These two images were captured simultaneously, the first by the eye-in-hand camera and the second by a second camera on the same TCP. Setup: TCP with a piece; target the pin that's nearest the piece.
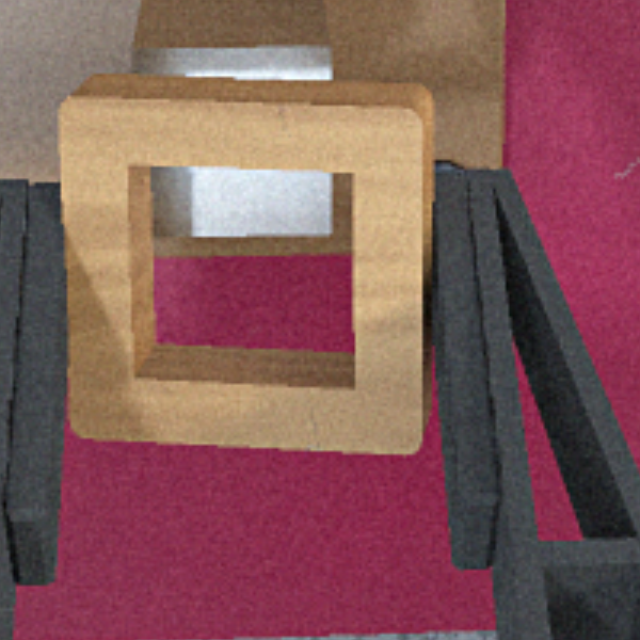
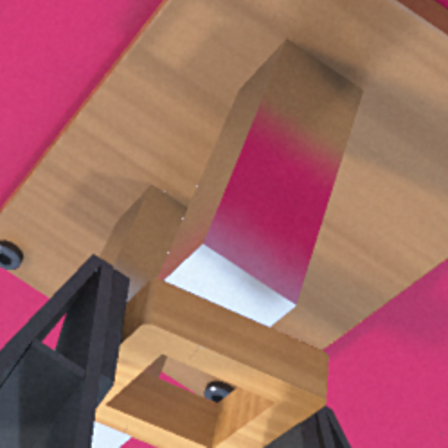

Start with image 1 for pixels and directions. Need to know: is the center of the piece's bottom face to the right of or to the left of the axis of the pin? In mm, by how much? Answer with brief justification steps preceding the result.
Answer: Leading end at x=259, y=246, pin at x=233, y=142
Gap along the axis ≈ 11.8 mm
Pushed straight on, it lands at x=258, y=190
Its miss has a component of 24.5 px to the right
Scale that way ≈ 14.67 px/mm
Offset = 24.5 / 14.67 = 1.7 mm
So: Right, 1.7 mm
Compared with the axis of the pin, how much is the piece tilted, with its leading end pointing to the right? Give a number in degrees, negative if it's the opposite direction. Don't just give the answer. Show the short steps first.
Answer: Leading end at x=259, y=246
10 mm back along its center line: x=227, y=301
If it were straight, that would be at x=261, y=300
The difference has a component of 33.2 px to the left
At about 16.91 px/mm, that's 33.2 / 16.91 = 2.0 mm
Its tail end leans asin(2.0 / 10) = 12° that way, so its leading end points to the right
So: 12
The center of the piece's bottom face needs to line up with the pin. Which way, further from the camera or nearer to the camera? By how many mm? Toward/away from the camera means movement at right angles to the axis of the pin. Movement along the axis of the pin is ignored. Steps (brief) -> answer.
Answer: Image 1: leading end at x=259, y=246, pin at x=233, y=142
Image 2: leading end at x=194, y=356, pin at x=221, y=299
Let g be the gap along the axis, d the offset away from image 1's camera, and s the offset to the right in image 1
s ≈ 1.7 mm
In image 1 it looks 6.5 mm out along the axis: 0.28 g + 0.96 d - 0.02 s = 6.5
In image 2 it looks 7.0 mm out along the axis: 0.79 g - 0.58 d - 0.19 s = 7.0
Solving: g = 11.8 mm, d = 3.4 mm
So: Nearer, 3.4 mm
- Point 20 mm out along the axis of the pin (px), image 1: x=232, y=237
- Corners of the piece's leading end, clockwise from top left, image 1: x=83, y=71, x=433, y=82, x=432, y=417, x=94, y=400
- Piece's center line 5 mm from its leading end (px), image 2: x=189, y=396
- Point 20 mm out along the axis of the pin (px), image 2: x=170, y=436
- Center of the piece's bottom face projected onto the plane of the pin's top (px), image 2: x=224, y=279
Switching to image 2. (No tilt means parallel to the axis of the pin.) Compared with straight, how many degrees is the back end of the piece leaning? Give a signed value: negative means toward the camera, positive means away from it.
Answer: +3°
